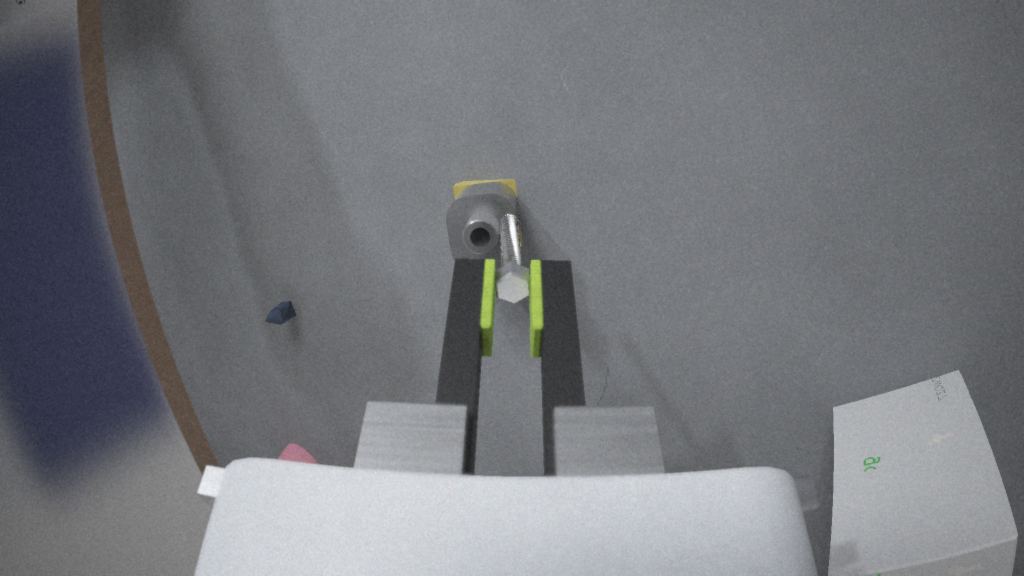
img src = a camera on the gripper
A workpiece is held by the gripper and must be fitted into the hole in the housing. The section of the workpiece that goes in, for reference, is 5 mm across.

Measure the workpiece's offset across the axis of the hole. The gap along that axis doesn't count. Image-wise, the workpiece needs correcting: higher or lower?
Lower
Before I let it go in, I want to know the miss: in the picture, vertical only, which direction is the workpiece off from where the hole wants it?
Up
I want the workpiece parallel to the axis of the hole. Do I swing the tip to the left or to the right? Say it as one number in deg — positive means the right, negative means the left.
3
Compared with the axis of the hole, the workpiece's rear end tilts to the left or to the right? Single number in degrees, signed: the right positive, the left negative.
3
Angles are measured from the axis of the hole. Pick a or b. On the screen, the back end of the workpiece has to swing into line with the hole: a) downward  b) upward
b
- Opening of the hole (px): (480, 237)
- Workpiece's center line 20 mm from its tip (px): (511, 263)
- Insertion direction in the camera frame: [0.03, -0.35, 0.94]
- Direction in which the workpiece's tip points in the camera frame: [-0.03, -0.61, 0.79]
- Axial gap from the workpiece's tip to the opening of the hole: 2.2 mm
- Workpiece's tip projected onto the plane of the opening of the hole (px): (509, 219)
